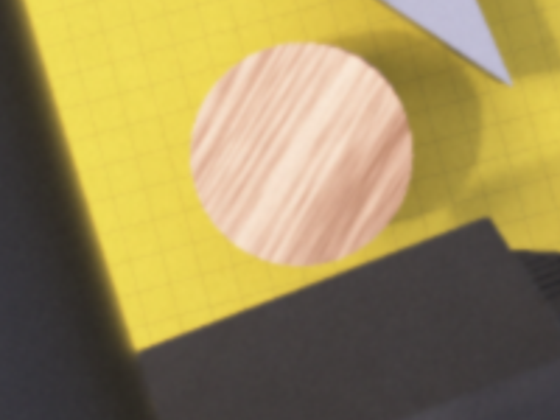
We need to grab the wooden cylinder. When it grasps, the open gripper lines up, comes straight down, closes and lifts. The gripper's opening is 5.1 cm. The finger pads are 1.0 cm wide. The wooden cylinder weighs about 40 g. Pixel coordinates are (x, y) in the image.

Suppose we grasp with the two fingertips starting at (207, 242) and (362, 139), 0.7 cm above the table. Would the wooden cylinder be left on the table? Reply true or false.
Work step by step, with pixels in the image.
Way in: a finger hits the wooden cylinder at (355, 130).
Answer: true
